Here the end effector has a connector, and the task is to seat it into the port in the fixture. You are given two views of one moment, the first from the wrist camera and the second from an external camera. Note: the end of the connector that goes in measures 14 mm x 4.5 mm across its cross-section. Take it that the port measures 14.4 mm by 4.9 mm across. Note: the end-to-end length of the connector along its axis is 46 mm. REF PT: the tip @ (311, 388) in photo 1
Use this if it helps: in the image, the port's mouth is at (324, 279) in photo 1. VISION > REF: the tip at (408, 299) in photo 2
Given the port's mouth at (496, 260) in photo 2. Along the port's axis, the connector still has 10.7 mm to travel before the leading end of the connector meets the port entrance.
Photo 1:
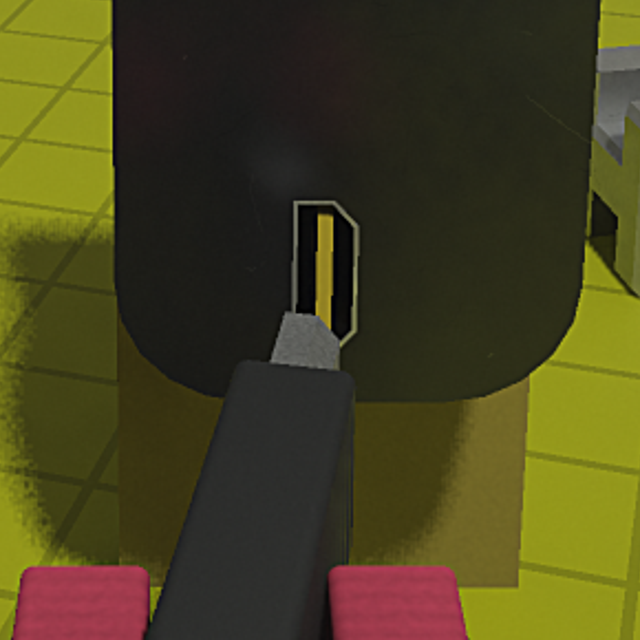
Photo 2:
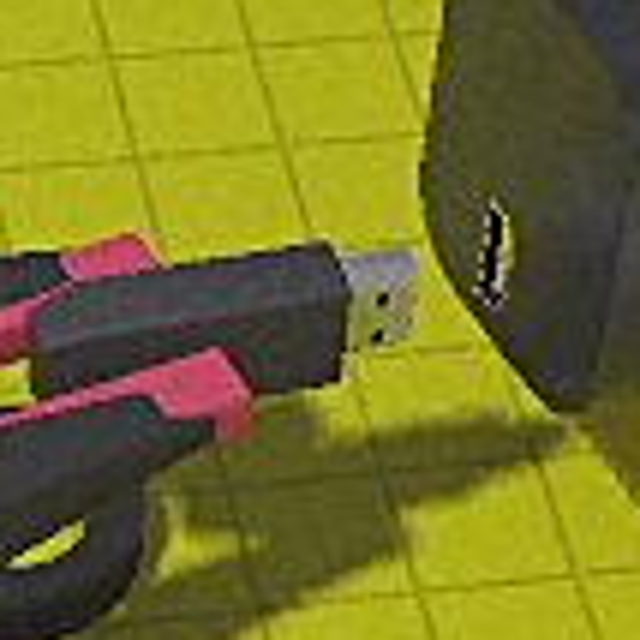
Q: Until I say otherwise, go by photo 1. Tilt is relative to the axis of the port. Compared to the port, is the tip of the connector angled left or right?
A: Right.
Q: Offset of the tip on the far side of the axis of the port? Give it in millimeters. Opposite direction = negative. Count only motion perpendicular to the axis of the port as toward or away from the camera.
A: 4
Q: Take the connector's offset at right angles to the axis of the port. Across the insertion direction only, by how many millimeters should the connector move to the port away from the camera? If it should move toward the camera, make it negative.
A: -4 mm
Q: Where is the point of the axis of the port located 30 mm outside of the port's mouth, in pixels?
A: (350, 491)
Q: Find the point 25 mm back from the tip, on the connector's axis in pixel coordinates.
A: (259, 590)
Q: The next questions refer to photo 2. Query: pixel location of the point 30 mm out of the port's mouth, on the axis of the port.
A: (275, 332)
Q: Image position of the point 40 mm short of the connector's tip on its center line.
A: (83, 354)
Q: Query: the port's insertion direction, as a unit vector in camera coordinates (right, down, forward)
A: [0.87, -0.31, 0.38]
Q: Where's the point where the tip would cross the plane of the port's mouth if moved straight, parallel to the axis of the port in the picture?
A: (485, 274)
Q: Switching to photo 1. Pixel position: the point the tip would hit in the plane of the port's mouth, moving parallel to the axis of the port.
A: (305, 318)
